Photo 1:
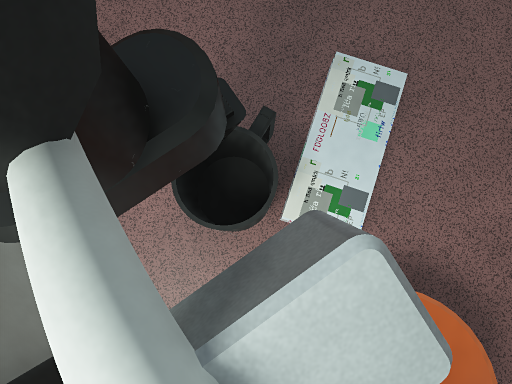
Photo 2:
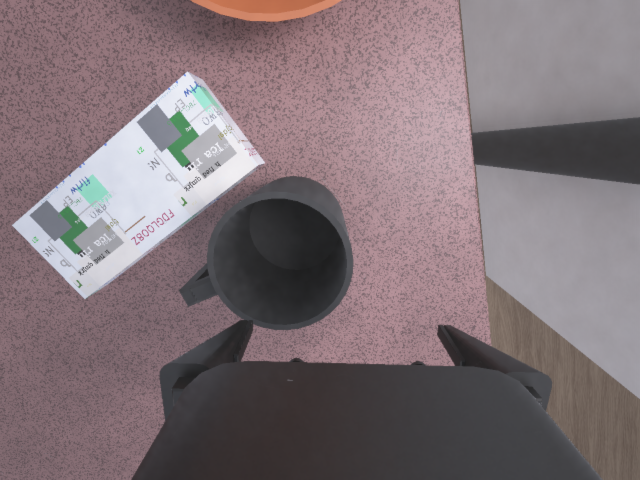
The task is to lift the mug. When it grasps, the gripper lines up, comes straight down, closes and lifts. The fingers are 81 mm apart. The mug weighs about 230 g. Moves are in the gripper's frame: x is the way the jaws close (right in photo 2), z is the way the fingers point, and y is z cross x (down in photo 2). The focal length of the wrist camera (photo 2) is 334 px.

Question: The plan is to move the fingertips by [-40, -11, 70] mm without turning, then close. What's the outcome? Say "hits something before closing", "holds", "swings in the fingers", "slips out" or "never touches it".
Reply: hits something before closing
